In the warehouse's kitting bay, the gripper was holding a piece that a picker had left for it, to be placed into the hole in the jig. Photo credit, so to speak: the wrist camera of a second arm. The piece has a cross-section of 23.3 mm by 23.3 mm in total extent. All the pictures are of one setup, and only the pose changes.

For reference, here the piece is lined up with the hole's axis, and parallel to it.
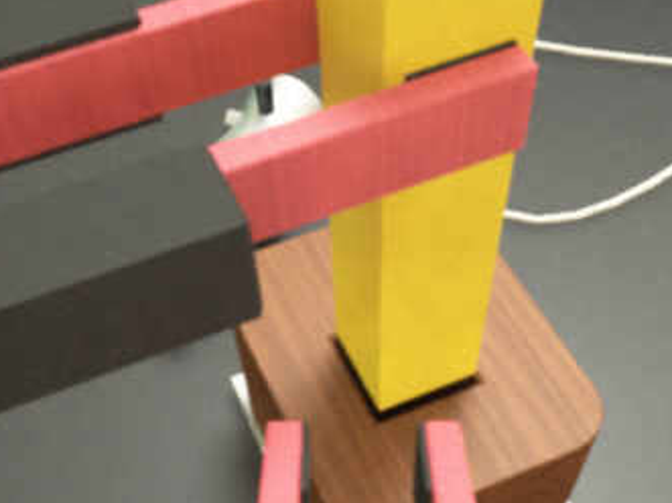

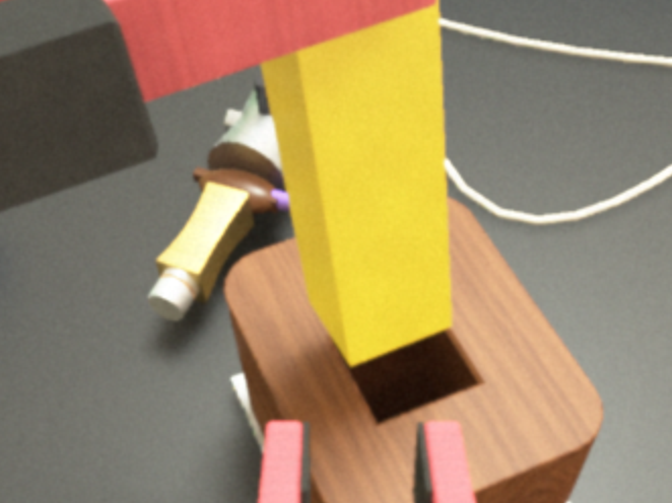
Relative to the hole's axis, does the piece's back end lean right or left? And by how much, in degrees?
left, 6 degrees

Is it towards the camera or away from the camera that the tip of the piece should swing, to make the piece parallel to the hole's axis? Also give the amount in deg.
away, 10 degrees

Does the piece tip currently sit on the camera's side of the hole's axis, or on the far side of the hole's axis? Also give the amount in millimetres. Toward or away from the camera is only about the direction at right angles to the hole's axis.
far side, 2.0 mm

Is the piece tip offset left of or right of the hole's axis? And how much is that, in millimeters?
left, 5.9 mm

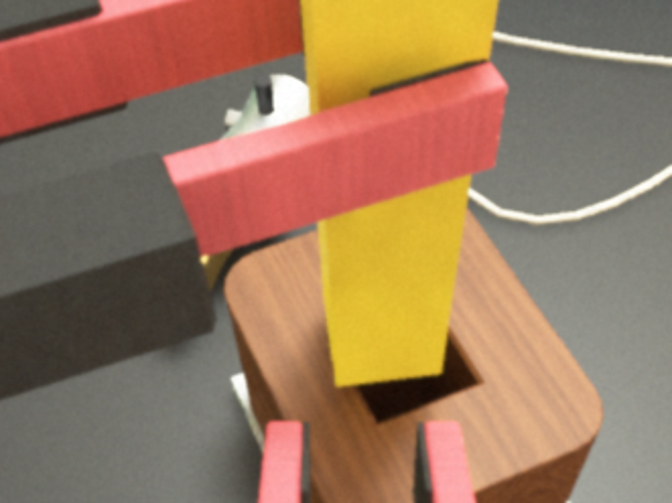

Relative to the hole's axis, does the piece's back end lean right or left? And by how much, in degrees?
right, 1 degree

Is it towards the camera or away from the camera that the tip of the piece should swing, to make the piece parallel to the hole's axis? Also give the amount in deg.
towards, 5 degrees

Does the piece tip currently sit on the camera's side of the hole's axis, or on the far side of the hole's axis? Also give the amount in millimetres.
far side, 3.8 mm

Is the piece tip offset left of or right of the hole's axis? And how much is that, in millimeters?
left, 5.5 mm

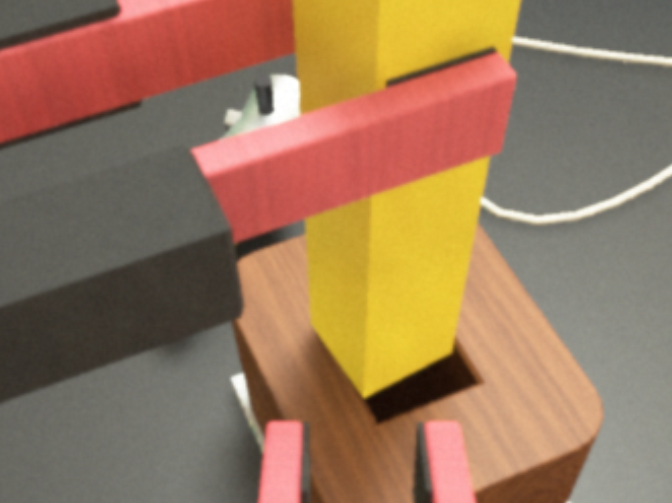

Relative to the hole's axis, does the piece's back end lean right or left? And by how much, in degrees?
right, 2 degrees

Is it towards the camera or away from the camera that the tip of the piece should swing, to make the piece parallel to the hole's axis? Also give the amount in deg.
towards, 2 degrees

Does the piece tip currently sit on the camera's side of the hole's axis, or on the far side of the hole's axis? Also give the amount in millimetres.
far side, 4.6 mm

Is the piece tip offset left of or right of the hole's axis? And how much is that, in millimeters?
left, 5.6 mm

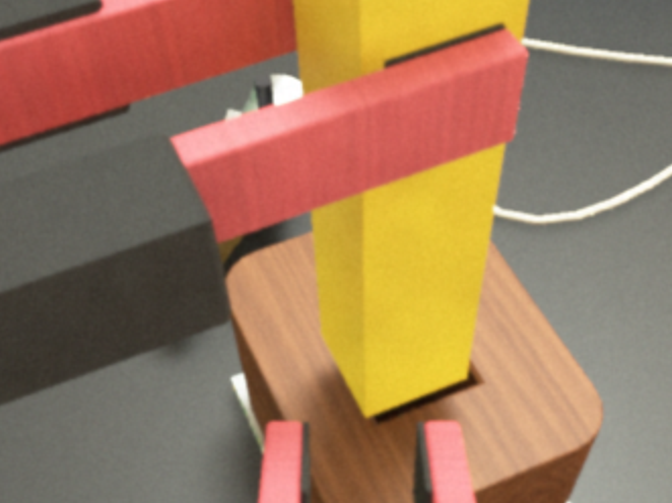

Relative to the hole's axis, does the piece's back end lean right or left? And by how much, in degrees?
0 degrees

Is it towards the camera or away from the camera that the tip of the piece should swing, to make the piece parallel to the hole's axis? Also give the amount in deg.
0 degrees

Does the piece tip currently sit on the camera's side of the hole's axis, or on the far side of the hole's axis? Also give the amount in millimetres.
camera's side, 6.0 mm

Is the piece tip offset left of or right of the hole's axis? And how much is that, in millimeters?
left, 2.6 mm

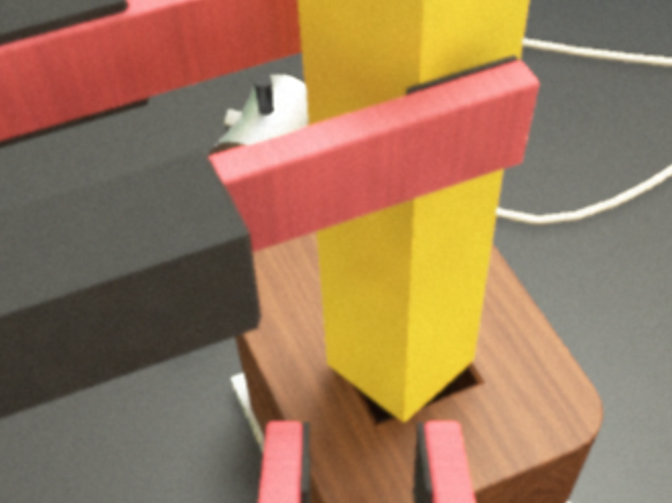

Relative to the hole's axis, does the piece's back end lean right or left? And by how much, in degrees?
0 degrees

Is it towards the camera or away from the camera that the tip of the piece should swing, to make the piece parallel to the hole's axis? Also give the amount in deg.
away, 2 degrees

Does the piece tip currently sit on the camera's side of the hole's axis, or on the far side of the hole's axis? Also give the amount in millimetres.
camera's side, 2.0 mm

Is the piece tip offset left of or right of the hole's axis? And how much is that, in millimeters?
left, 0.8 mm

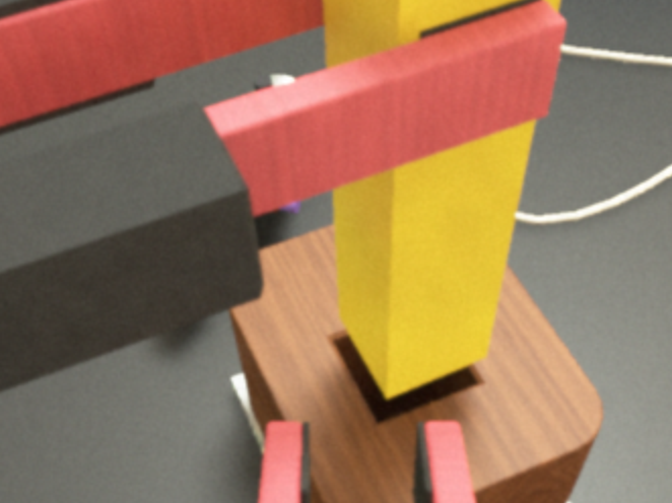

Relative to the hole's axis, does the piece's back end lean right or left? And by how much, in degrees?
0 degrees

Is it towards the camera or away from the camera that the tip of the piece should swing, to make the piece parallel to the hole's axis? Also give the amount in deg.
towards, 1 degree

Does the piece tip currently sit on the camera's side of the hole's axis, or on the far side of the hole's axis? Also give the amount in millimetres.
camera's side, 2.7 mm

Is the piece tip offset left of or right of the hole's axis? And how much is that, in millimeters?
right, 1.3 mm

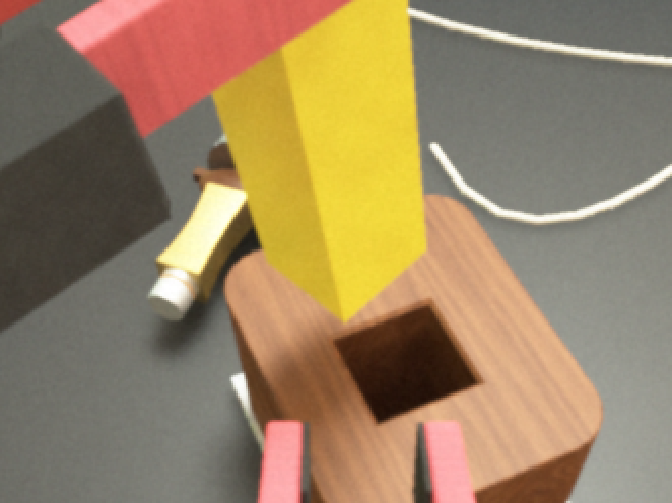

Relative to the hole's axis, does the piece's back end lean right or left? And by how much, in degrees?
left, 6 degrees

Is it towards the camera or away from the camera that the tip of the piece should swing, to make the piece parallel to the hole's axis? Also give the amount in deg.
towards, 3 degrees

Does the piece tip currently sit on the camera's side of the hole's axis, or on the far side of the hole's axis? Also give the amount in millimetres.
far side, 6.9 mm

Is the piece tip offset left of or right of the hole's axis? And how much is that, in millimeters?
left, 12.6 mm
